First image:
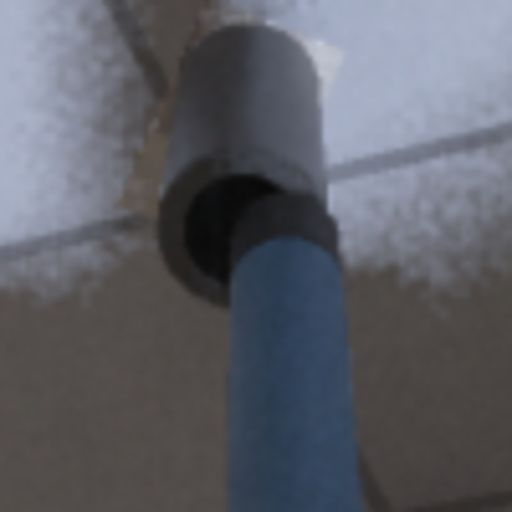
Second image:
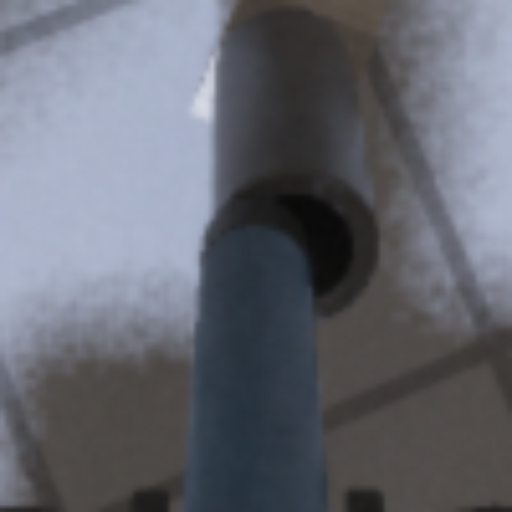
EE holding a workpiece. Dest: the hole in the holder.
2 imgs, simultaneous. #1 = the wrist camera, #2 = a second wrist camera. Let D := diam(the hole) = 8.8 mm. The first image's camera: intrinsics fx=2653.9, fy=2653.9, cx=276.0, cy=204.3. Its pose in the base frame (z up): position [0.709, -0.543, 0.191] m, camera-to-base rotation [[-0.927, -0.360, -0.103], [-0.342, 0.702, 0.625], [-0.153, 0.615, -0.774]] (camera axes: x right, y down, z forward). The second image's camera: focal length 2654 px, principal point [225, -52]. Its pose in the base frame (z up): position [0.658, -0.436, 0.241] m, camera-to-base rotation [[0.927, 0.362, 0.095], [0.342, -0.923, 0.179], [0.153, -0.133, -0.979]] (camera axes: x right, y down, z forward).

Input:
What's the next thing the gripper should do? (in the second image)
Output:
Tilt the workpiece's back end 6° to the far side, pivoting on its leading end. Move the workpiece 0.3 cm right and 0.1 cm to the far side. Then guide it straight in.
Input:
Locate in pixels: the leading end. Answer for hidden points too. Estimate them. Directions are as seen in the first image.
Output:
[285, 237]
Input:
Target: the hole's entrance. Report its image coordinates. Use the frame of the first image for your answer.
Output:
[243, 230]
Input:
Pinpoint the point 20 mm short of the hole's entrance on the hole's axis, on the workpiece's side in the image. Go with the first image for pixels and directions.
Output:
[239, 317]
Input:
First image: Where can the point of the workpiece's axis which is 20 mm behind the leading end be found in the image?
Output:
[289, 355]
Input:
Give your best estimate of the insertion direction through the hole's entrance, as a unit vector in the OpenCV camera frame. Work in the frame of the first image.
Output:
[0.00, -0.28, 0.96]
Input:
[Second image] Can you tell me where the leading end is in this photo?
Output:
[254, 245]
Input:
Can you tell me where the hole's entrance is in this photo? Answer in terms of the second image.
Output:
[295, 248]
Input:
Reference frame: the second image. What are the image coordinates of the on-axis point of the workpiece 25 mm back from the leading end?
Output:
[255, 343]
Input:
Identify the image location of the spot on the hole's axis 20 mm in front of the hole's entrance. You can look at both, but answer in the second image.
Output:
[303, 355]
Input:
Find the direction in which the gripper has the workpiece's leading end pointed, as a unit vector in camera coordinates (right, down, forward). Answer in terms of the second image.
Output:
[0.01, -0.15, 0.99]
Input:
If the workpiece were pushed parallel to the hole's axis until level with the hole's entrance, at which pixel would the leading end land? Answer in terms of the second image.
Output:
[254, 243]
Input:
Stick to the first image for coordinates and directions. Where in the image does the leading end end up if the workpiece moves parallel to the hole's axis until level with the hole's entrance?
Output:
[285, 235]
